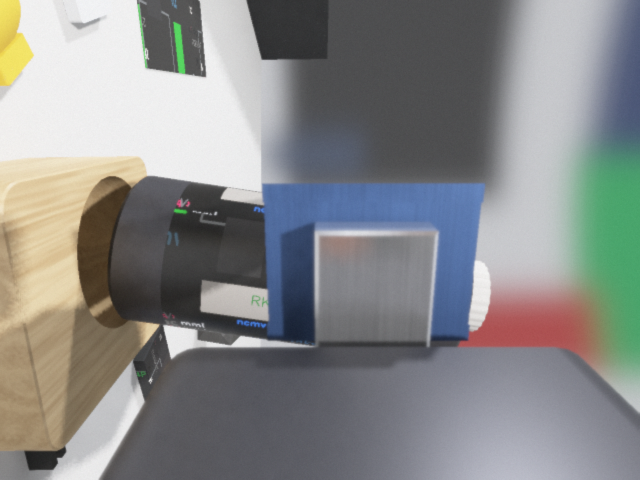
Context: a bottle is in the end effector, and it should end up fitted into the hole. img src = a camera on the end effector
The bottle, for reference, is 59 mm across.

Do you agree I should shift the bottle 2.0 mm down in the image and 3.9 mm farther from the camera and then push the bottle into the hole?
No. That move goes the wrong way. Tilt the bottle's rear end 9.2° up in the image and 2.5° closer to the camera, pivoting on its leading end. Shift the bottle 2.0 mm down in the image and 3.9 mm closer to the camera. Then push it straight in.

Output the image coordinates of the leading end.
(138, 246)

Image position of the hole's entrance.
(118, 251)

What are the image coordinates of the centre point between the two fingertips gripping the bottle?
(337, 265)

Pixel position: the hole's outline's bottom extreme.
(119, 327)

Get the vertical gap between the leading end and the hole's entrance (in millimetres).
6.5

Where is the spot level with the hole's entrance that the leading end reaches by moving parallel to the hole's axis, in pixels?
(122, 246)
